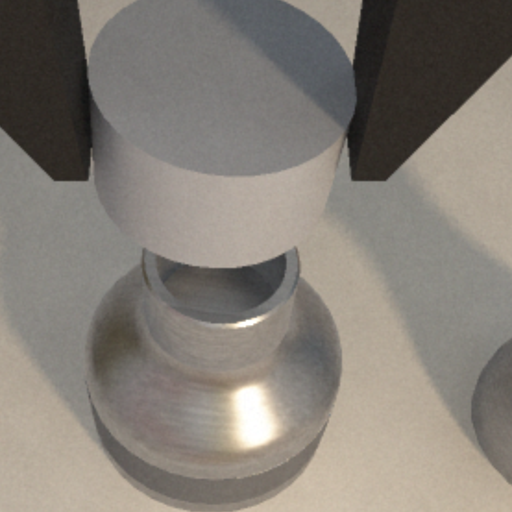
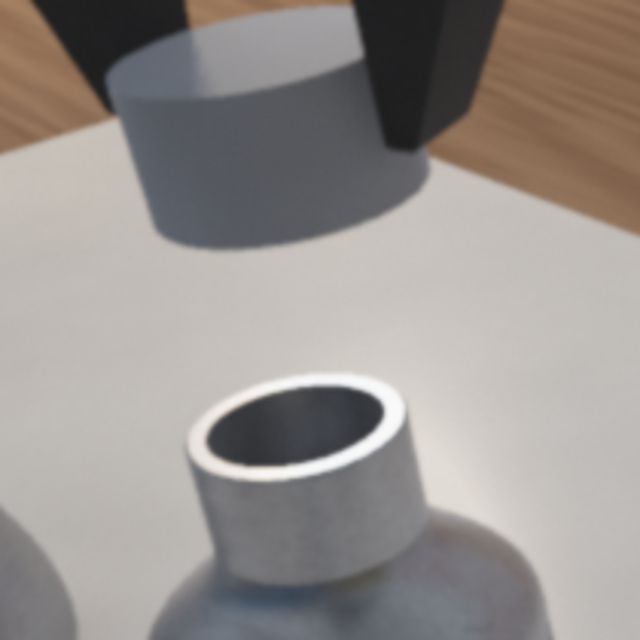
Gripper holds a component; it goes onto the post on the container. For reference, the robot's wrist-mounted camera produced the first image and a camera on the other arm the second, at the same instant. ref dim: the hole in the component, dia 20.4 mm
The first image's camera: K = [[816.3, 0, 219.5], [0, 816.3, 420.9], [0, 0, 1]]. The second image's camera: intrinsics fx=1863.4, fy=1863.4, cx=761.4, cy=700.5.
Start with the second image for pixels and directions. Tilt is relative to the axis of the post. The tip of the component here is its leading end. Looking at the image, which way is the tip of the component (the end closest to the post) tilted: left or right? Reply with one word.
right

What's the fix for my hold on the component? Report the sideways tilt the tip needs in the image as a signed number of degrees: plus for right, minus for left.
-2°

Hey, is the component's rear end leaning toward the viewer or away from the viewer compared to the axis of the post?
away

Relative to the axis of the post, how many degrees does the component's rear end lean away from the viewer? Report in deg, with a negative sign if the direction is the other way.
2

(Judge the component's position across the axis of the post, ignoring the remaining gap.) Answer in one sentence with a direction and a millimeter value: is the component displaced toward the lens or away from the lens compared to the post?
It is displaced 2 mm away from the lens.

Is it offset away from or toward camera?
Away

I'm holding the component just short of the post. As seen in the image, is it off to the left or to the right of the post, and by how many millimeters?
To the right, 4 mm

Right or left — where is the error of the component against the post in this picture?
Right
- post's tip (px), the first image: (221, 259)
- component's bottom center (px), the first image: (211, 175)
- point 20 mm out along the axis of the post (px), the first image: (230, 137)
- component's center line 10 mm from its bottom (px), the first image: (221, 95)
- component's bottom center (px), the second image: (293, 197)
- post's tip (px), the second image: (296, 424)
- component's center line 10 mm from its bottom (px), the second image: (261, 78)
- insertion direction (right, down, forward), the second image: [0.08, 0.80, 0.59]
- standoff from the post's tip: 19 mm
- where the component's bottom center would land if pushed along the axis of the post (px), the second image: (341, 402)
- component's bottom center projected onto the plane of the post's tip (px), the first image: (205, 289)
